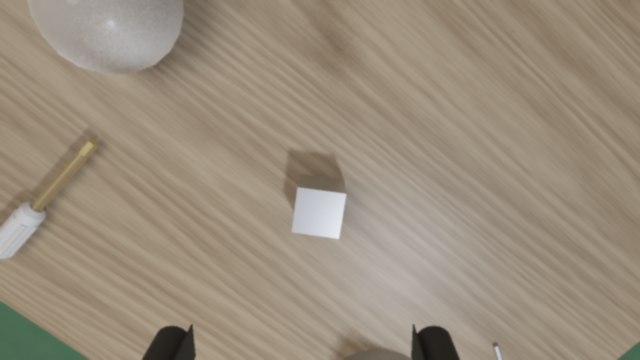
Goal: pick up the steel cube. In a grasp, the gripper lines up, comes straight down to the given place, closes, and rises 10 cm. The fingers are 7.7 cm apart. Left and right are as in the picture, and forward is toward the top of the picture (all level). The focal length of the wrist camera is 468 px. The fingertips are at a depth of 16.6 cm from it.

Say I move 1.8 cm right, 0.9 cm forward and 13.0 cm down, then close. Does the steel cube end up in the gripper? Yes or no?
Yes

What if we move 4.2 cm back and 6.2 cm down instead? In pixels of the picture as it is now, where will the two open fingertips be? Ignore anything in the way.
(234, 336) and (386, 336)

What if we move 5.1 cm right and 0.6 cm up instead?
(338, 351) and (566, 352)

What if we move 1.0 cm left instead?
(167, 339) and (384, 339)

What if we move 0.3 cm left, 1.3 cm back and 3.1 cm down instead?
(210, 321) and (390, 321)

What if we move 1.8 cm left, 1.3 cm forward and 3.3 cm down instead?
(170, 263) and (356, 262)

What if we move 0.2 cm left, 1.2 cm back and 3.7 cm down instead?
(214, 311) and (390, 311)
